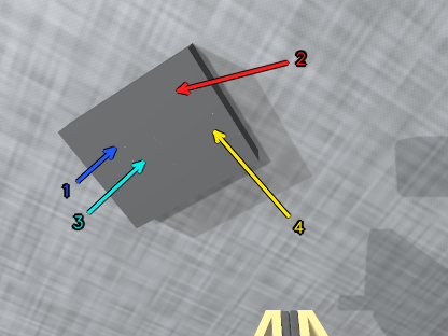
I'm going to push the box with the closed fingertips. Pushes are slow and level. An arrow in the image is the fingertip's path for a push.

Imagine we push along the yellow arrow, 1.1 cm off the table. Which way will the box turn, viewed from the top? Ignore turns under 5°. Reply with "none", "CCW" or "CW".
CCW
